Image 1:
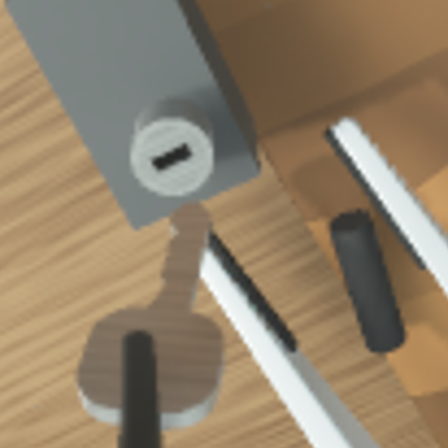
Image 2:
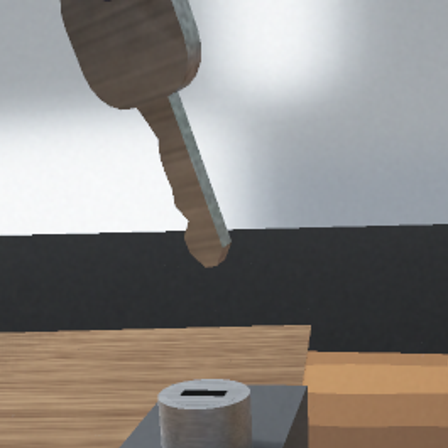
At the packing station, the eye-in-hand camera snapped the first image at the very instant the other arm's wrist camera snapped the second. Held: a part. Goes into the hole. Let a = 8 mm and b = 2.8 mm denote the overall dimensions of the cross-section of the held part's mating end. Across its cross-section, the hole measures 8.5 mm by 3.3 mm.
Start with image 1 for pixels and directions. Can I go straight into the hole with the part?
Not yet. Swing the part's tail end 9° right and 14° to the near side, pivoting on its tip. Roll it 24° counterclockwise, as seen from its tail end. Move the part 4.5 mm left. Then guide it straight in.
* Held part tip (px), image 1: [193, 208]
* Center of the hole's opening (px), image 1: [172, 158]
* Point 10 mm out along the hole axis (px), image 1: [171, 177]
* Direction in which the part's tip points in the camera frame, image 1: [0.18, -0.69, 0.70]
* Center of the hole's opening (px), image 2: [203, 393]
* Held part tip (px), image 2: [215, 263]
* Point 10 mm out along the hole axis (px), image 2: [200, 342]
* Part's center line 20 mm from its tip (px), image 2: [174, 153]
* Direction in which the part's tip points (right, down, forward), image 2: [0.35, 0.86, 0.38]
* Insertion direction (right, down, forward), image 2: [0.07, 0.94, 0.33]
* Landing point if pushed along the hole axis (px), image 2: [223, 396]
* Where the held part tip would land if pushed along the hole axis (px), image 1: [193, 157]
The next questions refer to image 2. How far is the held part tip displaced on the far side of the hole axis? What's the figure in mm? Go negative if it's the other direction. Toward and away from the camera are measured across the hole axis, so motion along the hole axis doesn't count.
-2.7
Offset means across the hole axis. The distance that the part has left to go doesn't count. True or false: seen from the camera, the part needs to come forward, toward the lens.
False
